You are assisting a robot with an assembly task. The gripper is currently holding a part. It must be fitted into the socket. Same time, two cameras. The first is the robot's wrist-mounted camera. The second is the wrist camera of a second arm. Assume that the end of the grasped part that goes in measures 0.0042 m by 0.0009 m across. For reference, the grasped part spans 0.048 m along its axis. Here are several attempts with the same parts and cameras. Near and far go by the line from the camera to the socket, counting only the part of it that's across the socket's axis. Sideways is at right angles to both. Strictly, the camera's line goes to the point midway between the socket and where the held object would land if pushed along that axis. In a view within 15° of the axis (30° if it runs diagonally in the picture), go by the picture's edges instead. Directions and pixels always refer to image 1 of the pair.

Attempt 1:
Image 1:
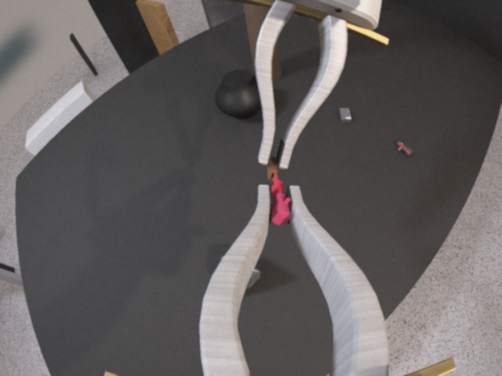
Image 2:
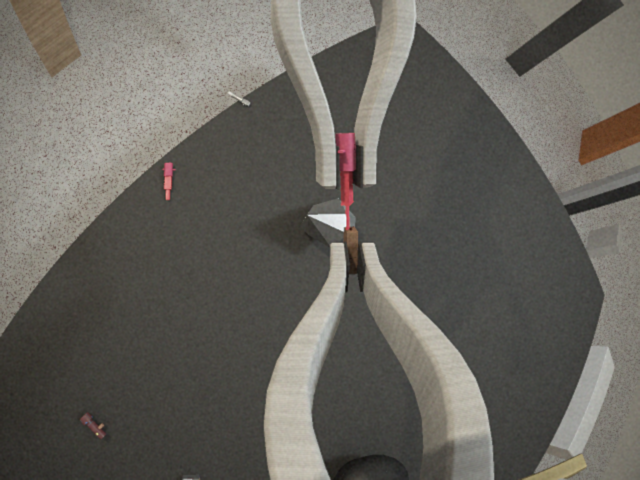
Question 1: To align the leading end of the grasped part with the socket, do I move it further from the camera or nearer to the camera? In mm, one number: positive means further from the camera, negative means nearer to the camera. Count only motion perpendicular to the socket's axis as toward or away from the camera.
+0.1

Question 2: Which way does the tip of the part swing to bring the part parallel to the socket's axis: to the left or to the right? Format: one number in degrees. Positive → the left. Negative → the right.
-1

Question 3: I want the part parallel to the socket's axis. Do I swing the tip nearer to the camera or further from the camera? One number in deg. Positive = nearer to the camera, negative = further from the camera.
-1

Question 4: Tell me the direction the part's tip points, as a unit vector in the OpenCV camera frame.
[0.00, -0.55, 0.83]

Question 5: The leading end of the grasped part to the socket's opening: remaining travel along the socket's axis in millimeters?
0.2 mm

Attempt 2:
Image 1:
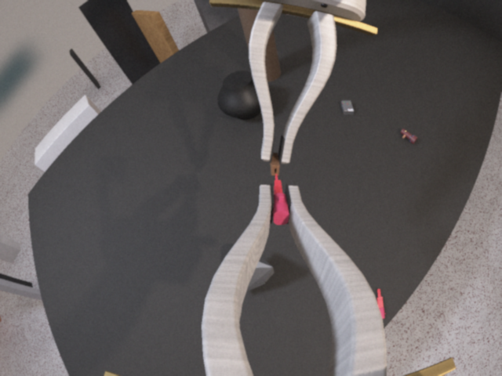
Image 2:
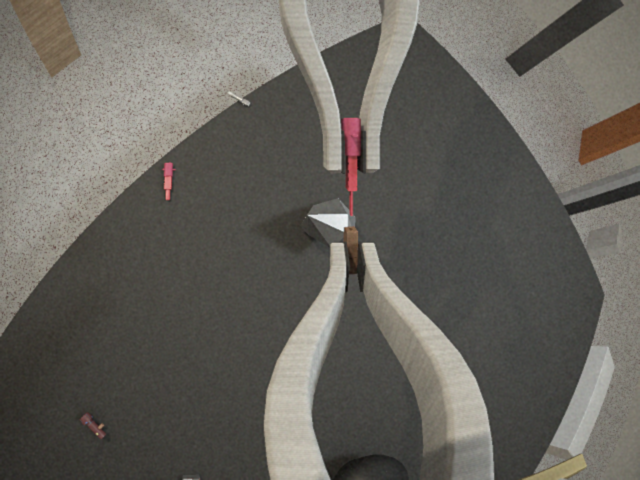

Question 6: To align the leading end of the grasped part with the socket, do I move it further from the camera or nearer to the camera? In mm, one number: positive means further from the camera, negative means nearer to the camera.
0.0

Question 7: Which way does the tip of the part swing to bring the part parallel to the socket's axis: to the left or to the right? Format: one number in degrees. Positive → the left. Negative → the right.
0

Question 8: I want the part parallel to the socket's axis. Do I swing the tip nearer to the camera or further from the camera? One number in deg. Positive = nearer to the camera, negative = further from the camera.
0

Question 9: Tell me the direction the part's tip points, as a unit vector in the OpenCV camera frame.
[0.02, -0.55, 0.84]

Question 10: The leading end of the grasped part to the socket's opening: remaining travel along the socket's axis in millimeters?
7.4 mm

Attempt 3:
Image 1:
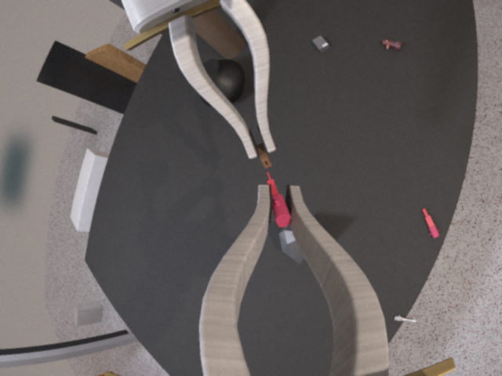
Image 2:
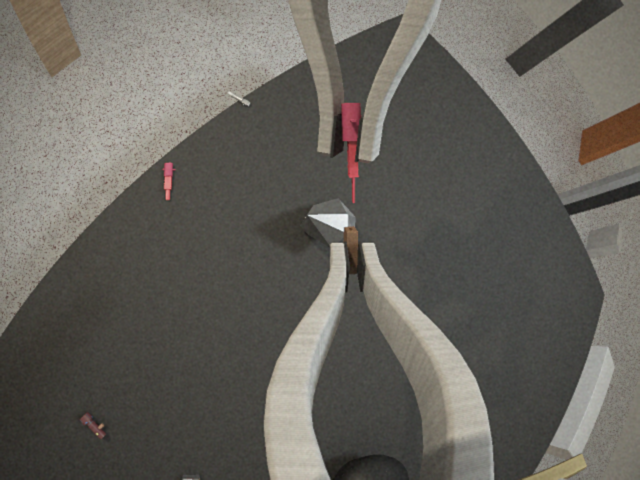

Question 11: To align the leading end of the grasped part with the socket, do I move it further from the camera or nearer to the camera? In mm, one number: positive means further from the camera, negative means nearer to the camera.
+1.4

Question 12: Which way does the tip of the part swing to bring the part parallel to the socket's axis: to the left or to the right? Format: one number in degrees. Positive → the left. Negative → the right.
-1

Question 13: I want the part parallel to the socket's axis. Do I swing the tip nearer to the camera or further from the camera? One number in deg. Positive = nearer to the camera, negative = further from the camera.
+2

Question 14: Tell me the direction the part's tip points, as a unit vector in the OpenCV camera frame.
[-0.14, -0.62, 0.77]

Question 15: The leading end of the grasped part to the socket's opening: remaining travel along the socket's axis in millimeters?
14.5 mm

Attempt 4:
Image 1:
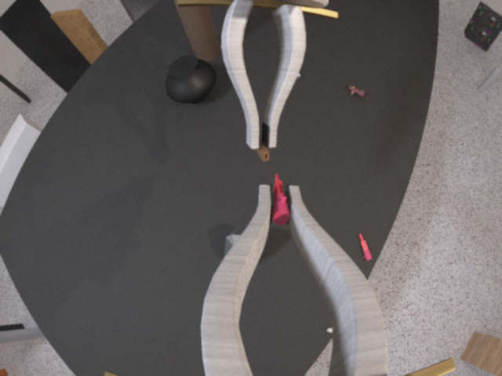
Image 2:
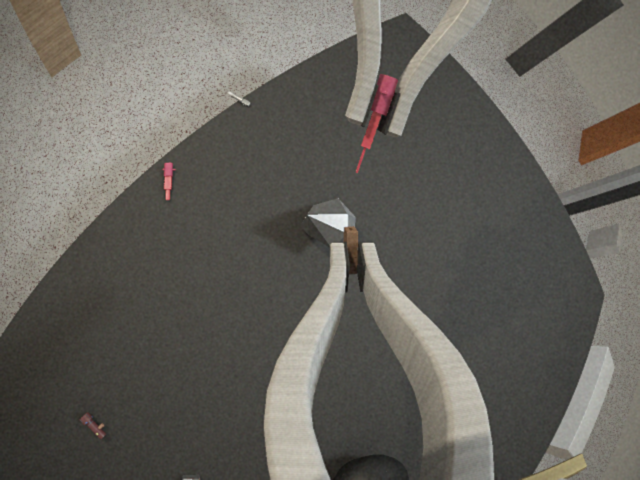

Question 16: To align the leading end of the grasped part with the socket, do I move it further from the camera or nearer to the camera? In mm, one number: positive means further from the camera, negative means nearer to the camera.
+3.0

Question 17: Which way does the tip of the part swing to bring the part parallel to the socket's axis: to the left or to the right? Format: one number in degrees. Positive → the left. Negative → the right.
+12

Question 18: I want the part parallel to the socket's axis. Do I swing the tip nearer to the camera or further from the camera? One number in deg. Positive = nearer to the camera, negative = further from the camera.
+15

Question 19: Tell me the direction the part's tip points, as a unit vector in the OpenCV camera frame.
[0.02, -0.55, 0.84]

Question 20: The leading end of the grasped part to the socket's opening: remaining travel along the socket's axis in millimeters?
29.5 mm
